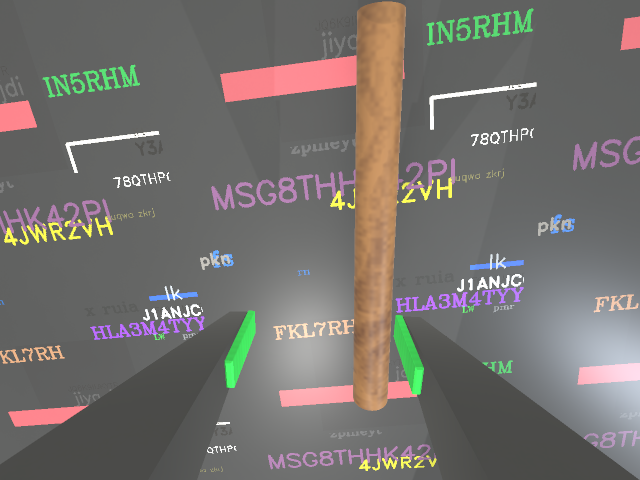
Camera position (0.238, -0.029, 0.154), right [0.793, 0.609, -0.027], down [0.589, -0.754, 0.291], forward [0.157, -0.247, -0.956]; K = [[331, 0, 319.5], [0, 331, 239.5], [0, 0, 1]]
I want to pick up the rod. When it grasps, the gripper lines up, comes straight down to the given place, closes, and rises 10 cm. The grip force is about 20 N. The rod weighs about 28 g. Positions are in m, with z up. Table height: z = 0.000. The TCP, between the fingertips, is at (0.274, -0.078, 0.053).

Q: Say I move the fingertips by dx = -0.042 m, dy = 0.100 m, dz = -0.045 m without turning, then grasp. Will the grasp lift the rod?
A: Yes.

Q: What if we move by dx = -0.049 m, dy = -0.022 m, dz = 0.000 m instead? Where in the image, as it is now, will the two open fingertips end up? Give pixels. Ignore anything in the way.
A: (101, 288) and (241, 292)

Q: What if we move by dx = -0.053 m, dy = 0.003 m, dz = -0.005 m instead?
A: (132, 219) and (275, 222)

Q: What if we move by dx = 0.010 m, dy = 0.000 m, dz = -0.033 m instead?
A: (289, 295) and (397, 298)

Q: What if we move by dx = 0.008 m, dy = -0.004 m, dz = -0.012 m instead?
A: (272, 322) and (396, 325)
